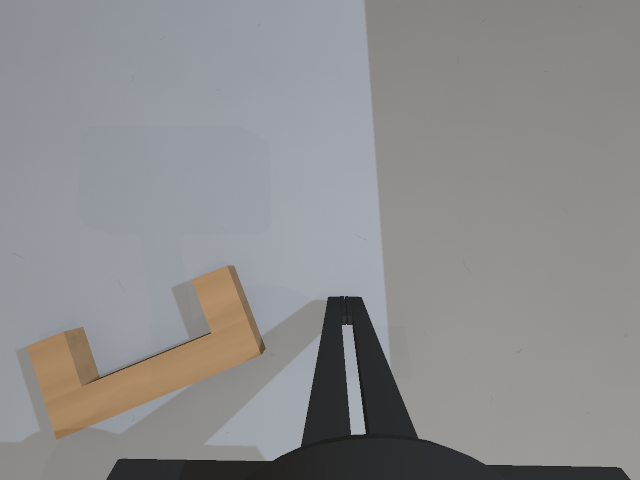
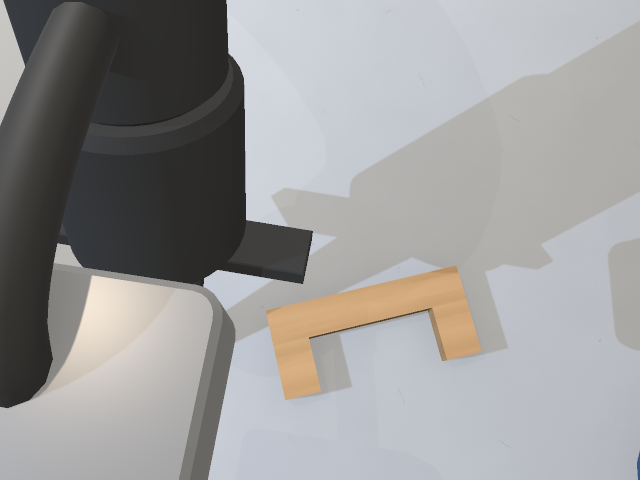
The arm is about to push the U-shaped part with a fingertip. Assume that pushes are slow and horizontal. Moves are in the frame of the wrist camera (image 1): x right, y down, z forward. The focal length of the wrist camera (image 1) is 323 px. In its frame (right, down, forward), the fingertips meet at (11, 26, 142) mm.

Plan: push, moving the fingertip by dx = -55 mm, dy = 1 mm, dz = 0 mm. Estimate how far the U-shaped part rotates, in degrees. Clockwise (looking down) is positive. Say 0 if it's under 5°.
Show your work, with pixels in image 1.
The push goes from (344, 299) to (219, 302).
In image 1, it goes mostly left.
The center of mass is at (154, 358).
The push's line passes above the center of mass.
Pushing left, above the center of mass, turns it counterclockwise.
Answer: -9

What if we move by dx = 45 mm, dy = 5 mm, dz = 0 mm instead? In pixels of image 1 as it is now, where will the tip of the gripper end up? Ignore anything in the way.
(447, 312)
